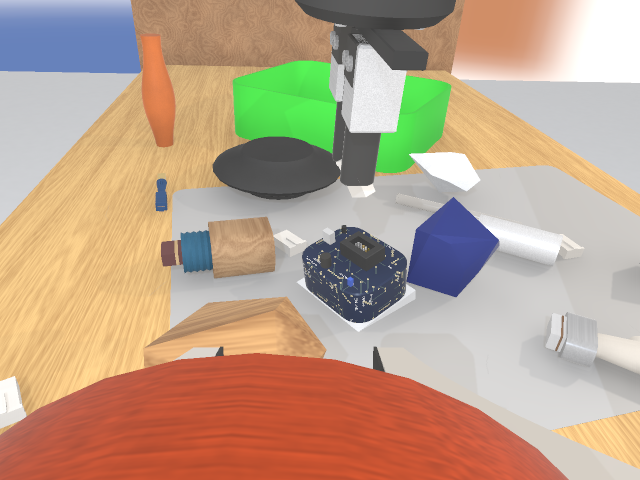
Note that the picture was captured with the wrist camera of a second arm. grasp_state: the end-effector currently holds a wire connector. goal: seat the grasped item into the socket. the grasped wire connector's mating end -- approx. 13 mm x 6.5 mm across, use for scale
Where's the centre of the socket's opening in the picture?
(362, 243)

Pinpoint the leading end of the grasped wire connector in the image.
(363, 194)

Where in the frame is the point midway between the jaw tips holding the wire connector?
(351, 170)

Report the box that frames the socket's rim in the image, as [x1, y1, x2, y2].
[349, 236, 375, 252]

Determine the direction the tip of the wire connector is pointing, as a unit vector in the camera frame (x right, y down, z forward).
[0.41, 0.87, 0.27]

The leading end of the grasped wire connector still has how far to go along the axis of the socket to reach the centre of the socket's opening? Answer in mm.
32.8 mm

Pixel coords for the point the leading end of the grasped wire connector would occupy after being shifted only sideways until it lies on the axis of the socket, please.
(360, 194)

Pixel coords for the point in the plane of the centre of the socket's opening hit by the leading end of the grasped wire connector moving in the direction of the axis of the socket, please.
(365, 244)

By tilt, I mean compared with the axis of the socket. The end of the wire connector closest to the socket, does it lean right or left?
It leans right.

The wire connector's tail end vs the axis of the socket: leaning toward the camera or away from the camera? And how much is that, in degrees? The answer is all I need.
18 degrees away

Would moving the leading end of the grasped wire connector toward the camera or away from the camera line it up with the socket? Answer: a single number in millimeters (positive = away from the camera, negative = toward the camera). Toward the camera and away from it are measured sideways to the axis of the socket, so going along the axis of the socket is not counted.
0.9

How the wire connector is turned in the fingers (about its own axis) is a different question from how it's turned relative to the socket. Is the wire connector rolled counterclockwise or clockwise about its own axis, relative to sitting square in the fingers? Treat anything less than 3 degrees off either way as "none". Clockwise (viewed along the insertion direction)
counterclockwise
